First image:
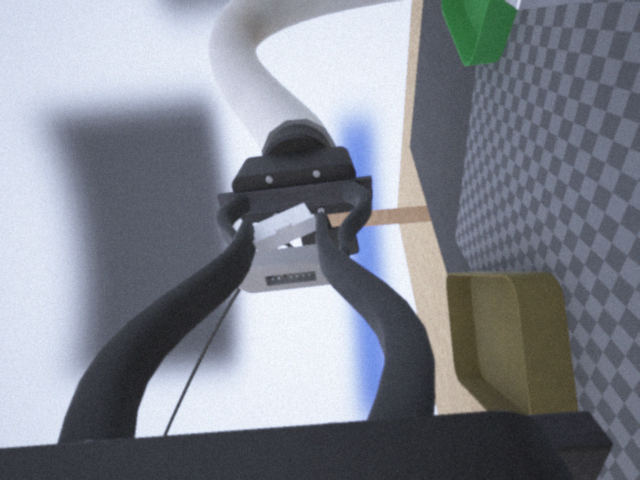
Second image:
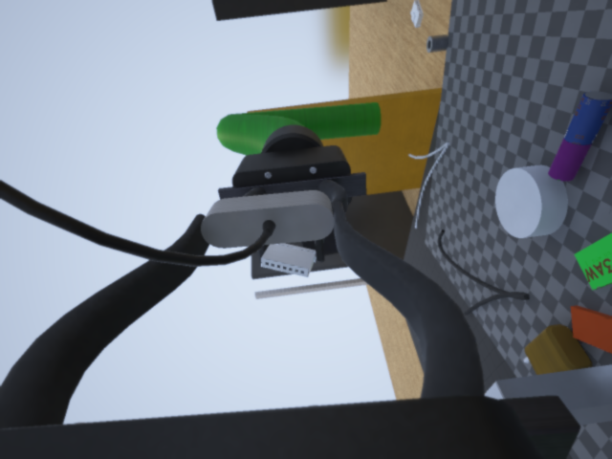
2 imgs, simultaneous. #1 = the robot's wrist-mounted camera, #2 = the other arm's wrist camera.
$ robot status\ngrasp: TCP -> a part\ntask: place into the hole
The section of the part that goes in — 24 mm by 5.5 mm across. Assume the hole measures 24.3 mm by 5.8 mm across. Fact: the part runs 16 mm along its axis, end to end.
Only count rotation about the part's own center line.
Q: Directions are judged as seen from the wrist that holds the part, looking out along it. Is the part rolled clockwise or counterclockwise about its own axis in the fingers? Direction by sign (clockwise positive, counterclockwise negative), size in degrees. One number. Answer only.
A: -13
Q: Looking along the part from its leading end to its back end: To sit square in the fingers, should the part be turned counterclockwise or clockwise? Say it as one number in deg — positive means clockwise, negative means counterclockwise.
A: -13
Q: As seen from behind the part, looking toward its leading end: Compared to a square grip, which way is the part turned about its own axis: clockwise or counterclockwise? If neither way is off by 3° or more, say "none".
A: counterclockwise
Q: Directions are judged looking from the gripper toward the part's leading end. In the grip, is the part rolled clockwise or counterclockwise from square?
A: counterclockwise
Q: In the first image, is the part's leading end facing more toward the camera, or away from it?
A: away
